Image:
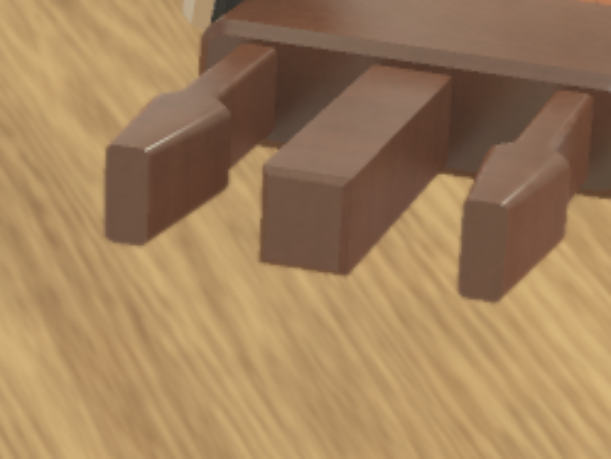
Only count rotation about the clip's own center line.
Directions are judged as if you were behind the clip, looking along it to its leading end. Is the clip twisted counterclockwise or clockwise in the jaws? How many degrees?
clockwise, 17 degrees
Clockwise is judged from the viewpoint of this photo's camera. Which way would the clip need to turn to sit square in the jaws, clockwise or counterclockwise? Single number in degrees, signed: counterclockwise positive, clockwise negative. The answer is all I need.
-17
